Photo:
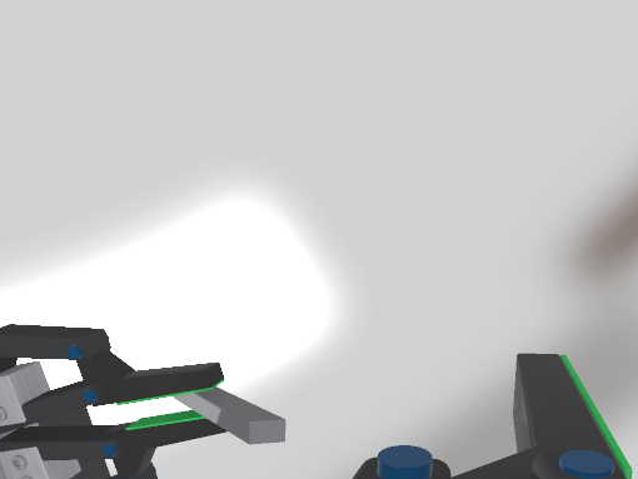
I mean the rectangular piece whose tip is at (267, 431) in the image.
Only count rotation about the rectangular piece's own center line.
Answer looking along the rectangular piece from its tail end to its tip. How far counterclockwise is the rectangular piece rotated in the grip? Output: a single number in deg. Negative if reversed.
+19
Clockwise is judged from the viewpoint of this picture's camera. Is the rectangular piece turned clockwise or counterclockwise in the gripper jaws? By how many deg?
clockwise, 19°
